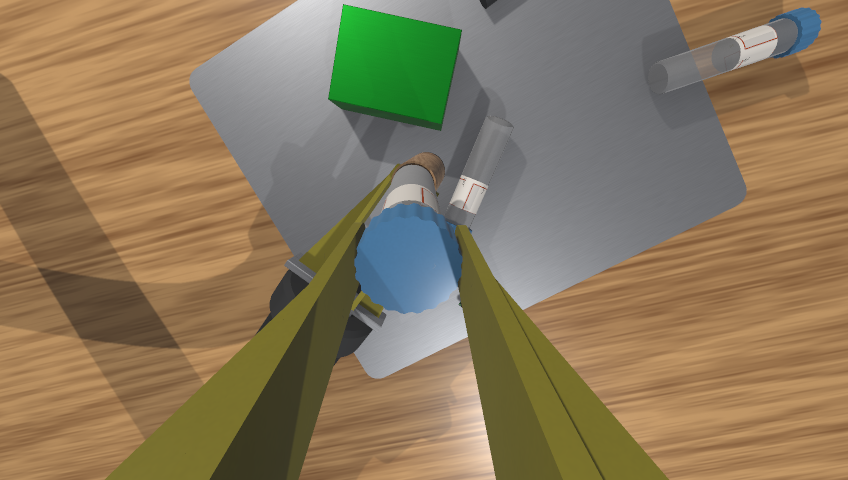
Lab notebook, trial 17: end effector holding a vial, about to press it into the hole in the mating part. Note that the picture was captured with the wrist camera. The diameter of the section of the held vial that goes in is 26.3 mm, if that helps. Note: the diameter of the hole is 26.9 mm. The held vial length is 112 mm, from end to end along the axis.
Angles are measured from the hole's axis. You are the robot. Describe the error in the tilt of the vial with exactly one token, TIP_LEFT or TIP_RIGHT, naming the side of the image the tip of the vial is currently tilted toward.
TIP_LEFT
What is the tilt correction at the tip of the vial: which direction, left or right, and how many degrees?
Right, 11°
